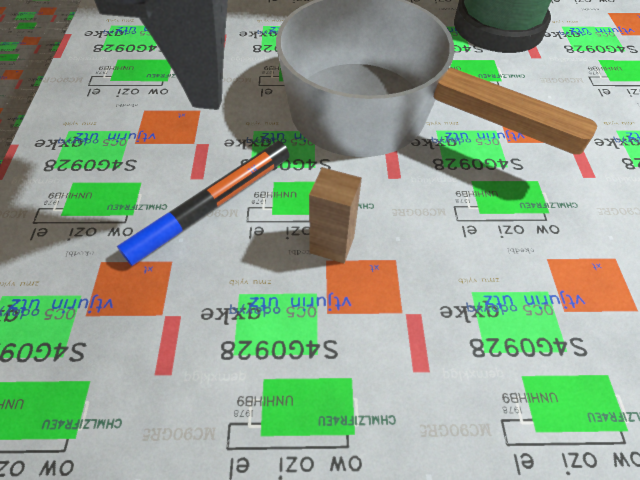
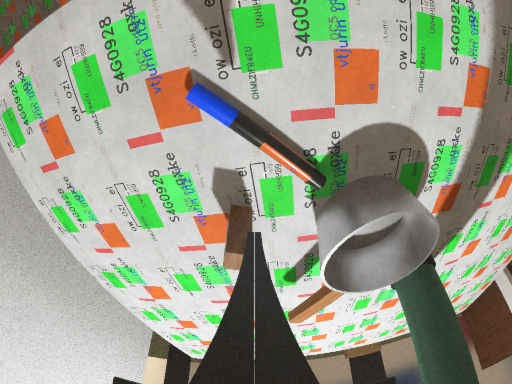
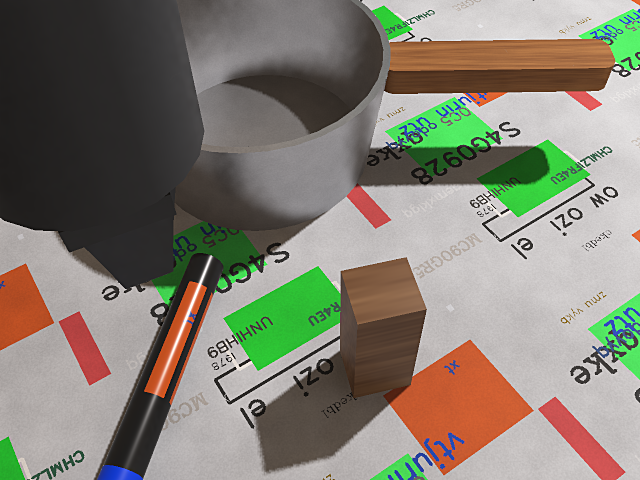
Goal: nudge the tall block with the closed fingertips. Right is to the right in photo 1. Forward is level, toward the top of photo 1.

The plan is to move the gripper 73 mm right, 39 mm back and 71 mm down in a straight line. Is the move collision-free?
No
